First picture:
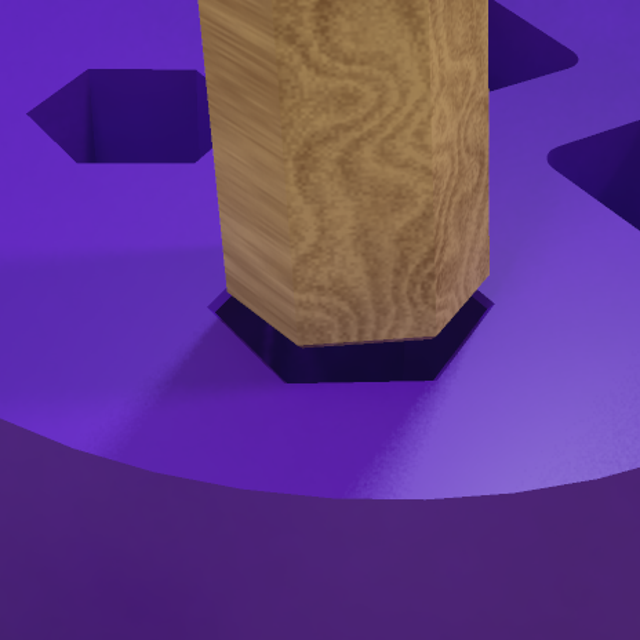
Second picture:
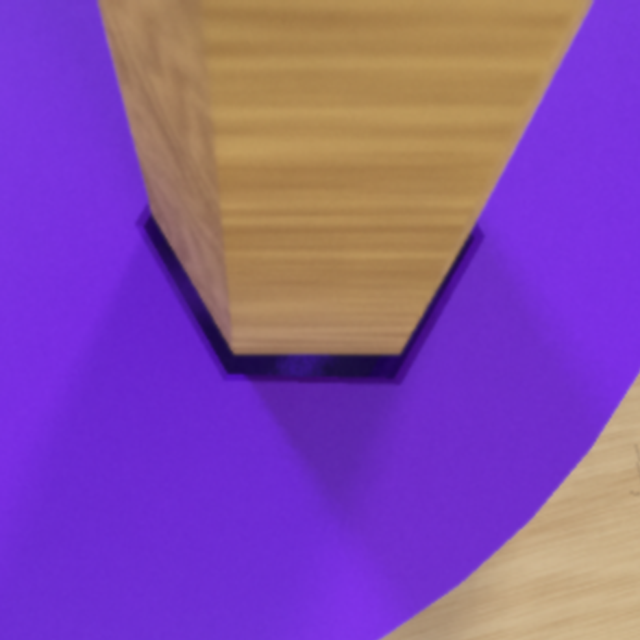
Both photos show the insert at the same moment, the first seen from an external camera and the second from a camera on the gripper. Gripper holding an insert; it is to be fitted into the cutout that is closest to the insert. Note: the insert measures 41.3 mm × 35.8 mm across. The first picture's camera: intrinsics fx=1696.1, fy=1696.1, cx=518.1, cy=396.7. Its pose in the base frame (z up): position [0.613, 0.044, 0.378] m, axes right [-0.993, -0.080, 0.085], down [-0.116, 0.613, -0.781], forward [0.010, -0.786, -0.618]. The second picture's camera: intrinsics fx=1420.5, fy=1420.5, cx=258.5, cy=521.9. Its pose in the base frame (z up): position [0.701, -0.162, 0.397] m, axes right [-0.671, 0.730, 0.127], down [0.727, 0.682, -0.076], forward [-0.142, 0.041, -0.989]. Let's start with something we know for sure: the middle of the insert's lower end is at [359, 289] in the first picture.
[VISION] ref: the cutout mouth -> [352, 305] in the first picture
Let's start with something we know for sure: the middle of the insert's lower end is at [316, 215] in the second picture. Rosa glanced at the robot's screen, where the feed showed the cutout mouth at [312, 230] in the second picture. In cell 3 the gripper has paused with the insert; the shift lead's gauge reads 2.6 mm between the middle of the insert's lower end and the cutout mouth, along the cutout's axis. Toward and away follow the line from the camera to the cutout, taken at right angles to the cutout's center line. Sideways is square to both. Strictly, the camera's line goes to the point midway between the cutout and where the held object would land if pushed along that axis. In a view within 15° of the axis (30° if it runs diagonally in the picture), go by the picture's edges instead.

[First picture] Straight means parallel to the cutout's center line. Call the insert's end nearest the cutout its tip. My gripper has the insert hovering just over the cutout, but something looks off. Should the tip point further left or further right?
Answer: Further left.

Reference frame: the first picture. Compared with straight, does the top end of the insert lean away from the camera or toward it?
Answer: away

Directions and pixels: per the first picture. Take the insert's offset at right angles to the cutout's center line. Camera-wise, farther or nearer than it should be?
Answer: Farther

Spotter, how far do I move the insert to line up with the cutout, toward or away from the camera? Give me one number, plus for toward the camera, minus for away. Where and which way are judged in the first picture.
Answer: +1 mm
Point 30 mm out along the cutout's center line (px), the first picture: [357, 139]
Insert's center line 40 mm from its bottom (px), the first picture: [347, 48]
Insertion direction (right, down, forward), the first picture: [-0.08, 0.78, 0.62]
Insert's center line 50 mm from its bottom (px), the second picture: [338, 55]
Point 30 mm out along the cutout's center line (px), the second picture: [358, 152]
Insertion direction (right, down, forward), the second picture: [-0.13, 0.08, 0.99]
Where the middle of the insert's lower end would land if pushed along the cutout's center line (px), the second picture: [312, 221]
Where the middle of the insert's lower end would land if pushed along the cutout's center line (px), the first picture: [359, 303]
